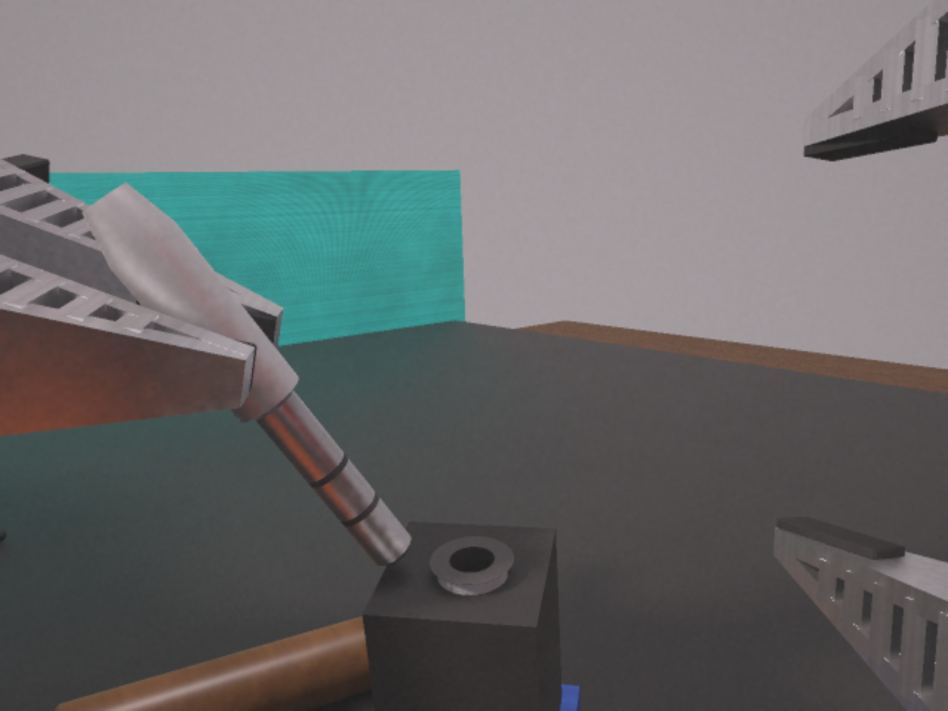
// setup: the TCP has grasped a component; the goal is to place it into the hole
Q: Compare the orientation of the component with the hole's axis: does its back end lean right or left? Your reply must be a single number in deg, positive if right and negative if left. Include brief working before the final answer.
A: Tip at (396, 553)
50 mm back along its center line: (170, 278)
If it were straight, that would be at (358, 211)
The difference has a component of 194.8 px left
At about 8.08 px/mm, that's 194.8 / 8.08 = 24.1 mm
Its back end leans asin(24.1 / 50) = 29° that way, so its tip points right
Final answer: -29

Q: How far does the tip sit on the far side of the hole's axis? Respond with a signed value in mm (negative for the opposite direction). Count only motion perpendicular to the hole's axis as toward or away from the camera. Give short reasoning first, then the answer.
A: Tip at (396, 553), hole at (471, 559)
Gap along the axis ≈ 1.2 mm
Pushed straight in, it lands at (397, 560)
Its miss has a component of 7.0 px away from the camera
Scale that way ≈ 3.85 px/mm
Offset = 7.0 / 3.85 = 1.8 mm
Final answer: 1.8

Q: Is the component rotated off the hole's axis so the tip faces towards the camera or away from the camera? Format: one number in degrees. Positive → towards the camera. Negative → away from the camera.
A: -1
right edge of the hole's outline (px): (494, 557)
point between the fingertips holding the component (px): (263, 353)
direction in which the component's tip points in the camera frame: [0.53, 0.77, 0.35]
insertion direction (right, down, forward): [0.07, 0.94, 0.34]
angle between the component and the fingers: 46°
